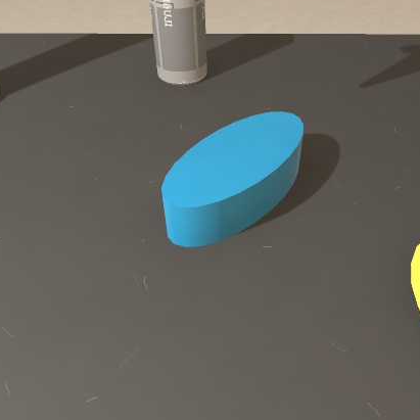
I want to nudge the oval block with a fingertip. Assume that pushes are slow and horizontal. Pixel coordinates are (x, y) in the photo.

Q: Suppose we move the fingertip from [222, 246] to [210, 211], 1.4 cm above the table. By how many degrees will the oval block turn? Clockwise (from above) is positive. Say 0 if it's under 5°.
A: 12
